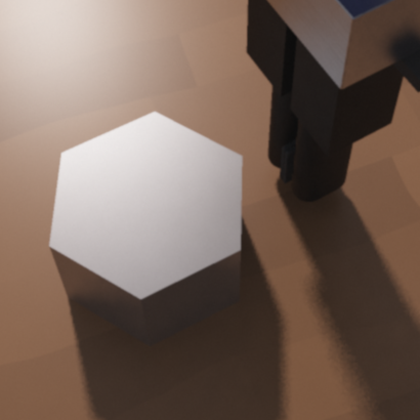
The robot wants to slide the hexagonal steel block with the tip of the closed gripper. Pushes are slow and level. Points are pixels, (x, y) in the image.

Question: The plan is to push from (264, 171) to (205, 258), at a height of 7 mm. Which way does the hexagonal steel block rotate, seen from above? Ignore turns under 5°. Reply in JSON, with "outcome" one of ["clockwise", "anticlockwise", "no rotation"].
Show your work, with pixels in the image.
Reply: In the image, it goes mostly down.
The center of mass is at (152, 228). Projected to the push's height, it's at (155, 246).
The push's line passes right of the center of mass.
Pushing down, right of the center of mass, turns it clockwise.
Answer: {"outcome": "clockwise"}
